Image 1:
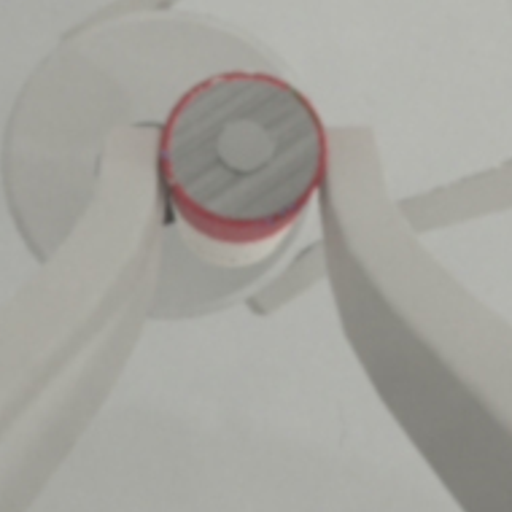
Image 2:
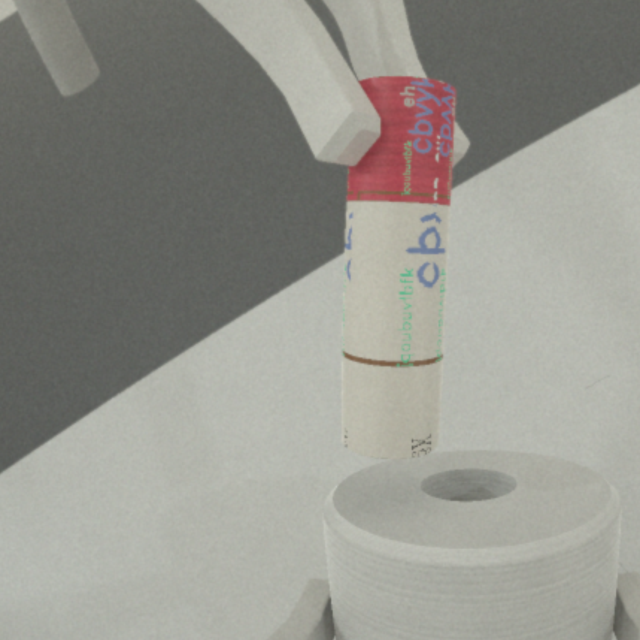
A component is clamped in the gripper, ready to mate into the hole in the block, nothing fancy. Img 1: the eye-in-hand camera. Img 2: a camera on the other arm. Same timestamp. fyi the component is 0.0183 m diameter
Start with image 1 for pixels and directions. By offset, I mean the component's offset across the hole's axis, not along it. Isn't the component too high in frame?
No
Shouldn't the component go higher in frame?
Yes
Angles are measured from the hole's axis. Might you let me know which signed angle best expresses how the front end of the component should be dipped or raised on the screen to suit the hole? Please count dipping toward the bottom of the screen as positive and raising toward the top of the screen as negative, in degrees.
-6°
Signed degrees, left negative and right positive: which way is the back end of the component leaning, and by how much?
+2°
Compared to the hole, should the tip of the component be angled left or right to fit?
Right.
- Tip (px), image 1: (232, 214)
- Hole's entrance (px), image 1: (149, 174)
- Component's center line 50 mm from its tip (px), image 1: (240, 168)
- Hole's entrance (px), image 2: (468, 484)
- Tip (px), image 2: (390, 442)
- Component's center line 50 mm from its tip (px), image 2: (400, 169)
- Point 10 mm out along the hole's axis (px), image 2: (467, 437)
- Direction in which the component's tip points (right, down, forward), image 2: [-0.05, 1.00, 0.08]
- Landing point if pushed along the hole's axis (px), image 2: (393, 497)
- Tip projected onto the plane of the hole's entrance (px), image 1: (232, 215)
